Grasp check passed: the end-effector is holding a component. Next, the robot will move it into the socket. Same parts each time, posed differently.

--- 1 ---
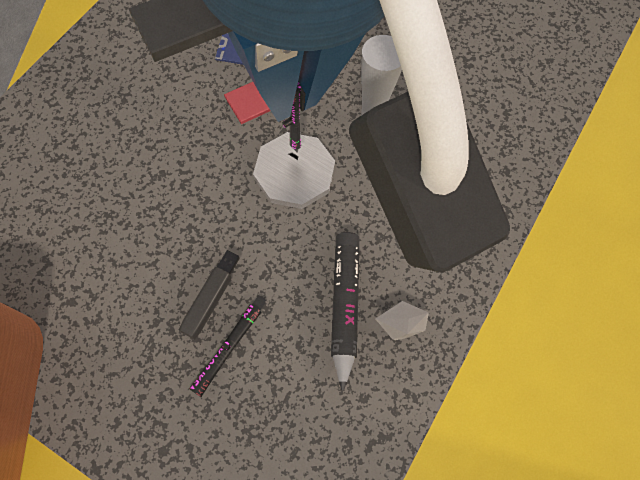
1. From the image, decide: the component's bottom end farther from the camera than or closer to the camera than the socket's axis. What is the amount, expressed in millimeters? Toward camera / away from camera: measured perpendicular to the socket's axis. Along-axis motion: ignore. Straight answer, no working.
closer, 1.1 mm
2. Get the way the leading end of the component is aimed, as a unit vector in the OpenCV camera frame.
[-0.03, 0.36, 0.93]
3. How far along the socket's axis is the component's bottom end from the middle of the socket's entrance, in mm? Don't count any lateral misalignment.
8.5 mm

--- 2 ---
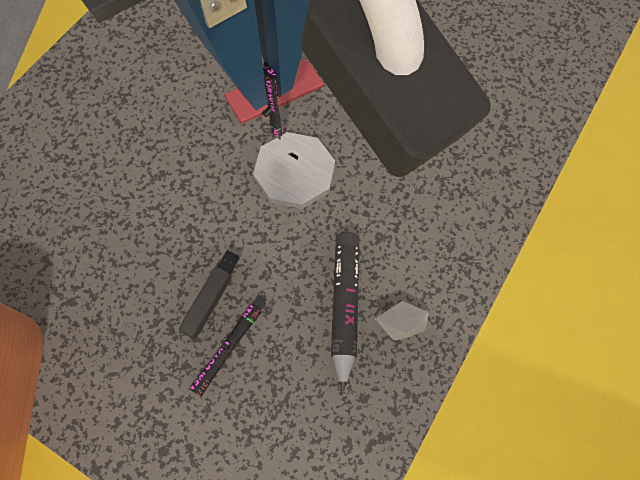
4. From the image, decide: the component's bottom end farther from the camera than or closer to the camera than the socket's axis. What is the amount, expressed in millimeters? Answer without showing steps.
farther, 4.8 mm
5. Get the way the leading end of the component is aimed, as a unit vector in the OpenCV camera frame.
[0.01, 0.32, 0.95]
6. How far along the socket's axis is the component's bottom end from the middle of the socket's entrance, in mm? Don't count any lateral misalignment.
14.3 mm

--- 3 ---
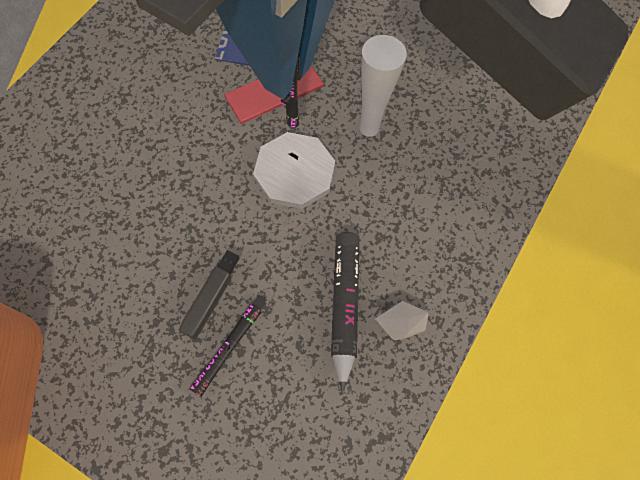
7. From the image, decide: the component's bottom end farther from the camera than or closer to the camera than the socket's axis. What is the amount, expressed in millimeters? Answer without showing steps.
0.0 mm
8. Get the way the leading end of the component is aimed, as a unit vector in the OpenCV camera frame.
[-0.03, 0.36, 0.93]
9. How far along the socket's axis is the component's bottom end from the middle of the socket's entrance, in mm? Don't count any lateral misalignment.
30.0 mm
